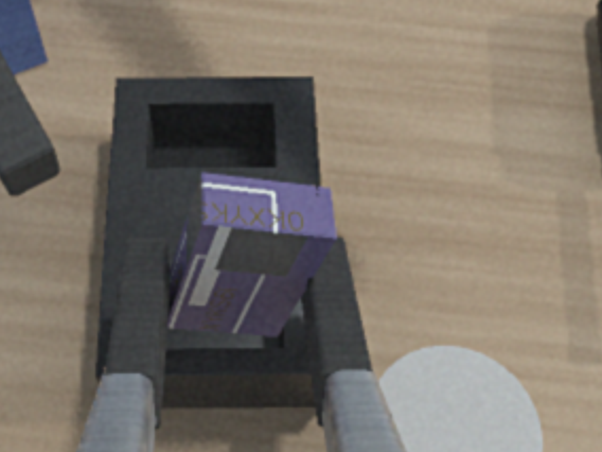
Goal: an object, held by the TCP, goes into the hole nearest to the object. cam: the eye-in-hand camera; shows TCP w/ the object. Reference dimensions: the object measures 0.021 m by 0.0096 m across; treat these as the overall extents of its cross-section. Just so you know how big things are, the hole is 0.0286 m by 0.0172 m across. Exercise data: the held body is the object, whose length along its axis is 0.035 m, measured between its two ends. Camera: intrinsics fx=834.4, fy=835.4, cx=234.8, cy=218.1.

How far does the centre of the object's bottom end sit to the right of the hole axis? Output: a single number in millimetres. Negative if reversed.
1.9
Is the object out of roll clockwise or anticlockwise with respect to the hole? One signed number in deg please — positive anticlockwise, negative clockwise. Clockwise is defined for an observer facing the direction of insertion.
0
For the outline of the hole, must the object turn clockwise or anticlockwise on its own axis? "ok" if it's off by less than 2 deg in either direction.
ok
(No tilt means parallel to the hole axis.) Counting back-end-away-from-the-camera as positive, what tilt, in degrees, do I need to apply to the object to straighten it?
-6 degrees
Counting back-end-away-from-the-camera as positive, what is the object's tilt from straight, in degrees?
6 degrees
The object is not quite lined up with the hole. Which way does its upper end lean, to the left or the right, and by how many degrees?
To the right, 13°
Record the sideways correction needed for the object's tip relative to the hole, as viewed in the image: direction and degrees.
Right, 13°
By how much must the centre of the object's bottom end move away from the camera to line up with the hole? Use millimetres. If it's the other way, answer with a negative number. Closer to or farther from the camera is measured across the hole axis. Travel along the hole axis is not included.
4.5
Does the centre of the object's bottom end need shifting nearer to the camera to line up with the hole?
no
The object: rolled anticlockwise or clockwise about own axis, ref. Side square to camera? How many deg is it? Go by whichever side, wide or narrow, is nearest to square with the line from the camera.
anticlockwise, 23 deg
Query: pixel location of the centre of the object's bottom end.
[220, 310]
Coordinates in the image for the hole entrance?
[211, 307]
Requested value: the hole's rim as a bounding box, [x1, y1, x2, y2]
[137, 267, 284, 348]
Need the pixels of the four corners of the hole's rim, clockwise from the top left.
[141, 268], [281, 267], [284, 347], [137, 348]
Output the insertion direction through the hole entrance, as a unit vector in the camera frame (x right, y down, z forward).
[-0.01, 0.47, 0.88]
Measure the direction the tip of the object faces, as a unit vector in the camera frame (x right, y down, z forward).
[-0.23, 0.56, 0.80]
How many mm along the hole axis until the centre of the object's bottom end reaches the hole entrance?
9.4 mm
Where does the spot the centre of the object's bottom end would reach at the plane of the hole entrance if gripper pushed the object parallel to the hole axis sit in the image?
[221, 327]
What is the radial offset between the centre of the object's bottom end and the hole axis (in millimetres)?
4.9 mm
